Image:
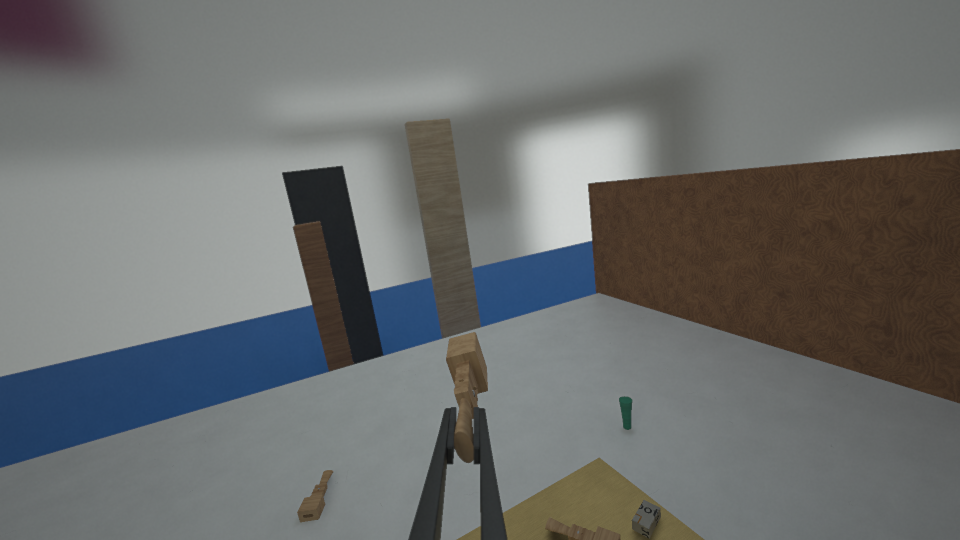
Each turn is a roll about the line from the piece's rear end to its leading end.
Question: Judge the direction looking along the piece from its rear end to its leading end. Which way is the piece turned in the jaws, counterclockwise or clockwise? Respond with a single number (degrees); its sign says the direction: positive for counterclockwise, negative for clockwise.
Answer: 16
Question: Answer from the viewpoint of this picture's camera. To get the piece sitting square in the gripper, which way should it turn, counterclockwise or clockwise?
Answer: Clockwise
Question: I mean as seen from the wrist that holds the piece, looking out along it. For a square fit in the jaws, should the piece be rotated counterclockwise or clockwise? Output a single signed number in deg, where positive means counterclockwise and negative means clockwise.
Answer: -16
